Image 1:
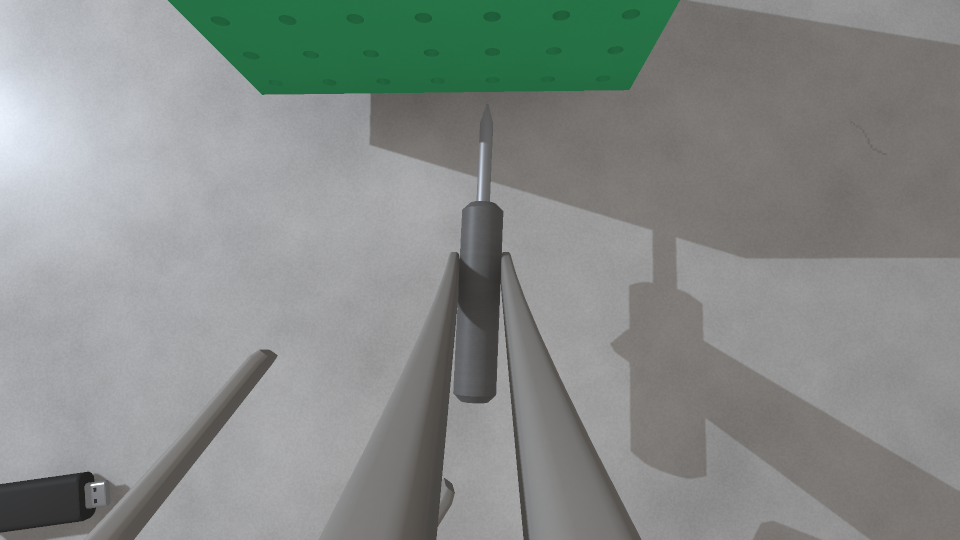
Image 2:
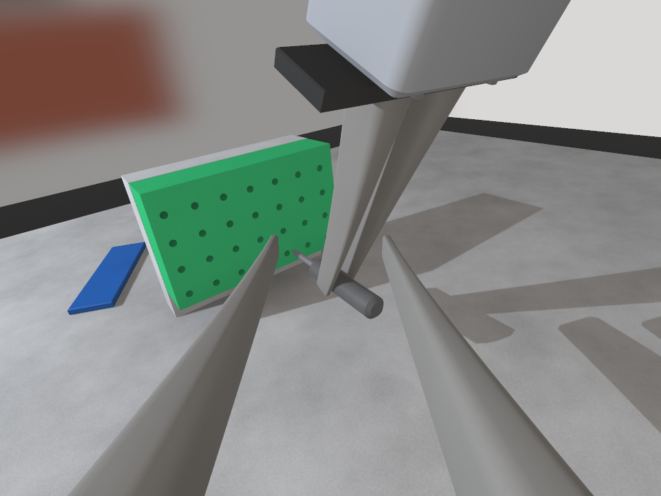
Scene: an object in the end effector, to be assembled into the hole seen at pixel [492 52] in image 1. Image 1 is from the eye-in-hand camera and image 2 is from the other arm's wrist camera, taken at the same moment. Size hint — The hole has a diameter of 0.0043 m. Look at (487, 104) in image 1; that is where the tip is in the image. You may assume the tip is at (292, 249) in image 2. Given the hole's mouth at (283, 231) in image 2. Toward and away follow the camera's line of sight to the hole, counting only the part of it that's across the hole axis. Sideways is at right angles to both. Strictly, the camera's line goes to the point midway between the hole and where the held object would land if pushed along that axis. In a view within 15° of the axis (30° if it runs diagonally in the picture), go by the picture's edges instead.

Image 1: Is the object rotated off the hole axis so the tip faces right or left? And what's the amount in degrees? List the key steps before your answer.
Tip at (487, 104)
50 mm back along its center line: (479, 275)
If it were straight, that would be at (487, 276)
The difference has a component of 7.8 px left
At about 3.59 px/mm, that's 7.8 / 3.59 = 2.2 mm
Its tail end leans asin(2.2 / 50) = 3° that way, so its tip points right
So: right, 3 degrees
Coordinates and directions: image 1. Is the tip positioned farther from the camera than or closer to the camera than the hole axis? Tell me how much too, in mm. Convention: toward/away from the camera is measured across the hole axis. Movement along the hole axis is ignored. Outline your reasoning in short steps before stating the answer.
Image 1: tip at (487, 104), hole at (492, 52)
Image 2: tip at (292, 249), hole at (283, 231)
Let g be the gap along the axis, d the offset away from image 1's camera, and s the offset to the right in image 1
s ≈ -1.4 mm
In image 1 it looks 14.0 mm out along the axis: 0.88 g + 0.47 d = 14.0
In image 2 it looks 7.6 mm across the axis (down is positive): 0.7 d - 0.71 s = 7.6
Solving: g = 10.9 mm, d = 9.4 mm
So: farther, 9.4 mm
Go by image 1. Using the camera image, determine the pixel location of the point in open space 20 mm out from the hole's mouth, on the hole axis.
(492, 122)
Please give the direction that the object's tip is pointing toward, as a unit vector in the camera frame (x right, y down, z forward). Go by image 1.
[0.04, -0.99, 0.12]
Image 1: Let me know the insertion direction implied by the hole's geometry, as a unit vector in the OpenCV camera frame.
[0.00, -0.99, 0.11]
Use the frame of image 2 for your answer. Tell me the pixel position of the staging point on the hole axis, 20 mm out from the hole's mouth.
(299, 240)
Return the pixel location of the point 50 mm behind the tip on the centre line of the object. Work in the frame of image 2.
(336, 280)
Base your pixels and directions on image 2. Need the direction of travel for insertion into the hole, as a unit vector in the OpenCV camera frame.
[-0.59, -0.33, 0.74]
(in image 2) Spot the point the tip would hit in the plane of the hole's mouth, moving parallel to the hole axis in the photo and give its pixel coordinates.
(283, 244)
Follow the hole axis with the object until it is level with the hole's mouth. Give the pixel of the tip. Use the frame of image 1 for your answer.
(487, 68)
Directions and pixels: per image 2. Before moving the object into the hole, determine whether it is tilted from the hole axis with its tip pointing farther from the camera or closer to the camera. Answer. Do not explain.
farther
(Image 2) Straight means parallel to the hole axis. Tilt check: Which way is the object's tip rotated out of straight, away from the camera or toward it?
The tip is rotated 2° away from the camera.
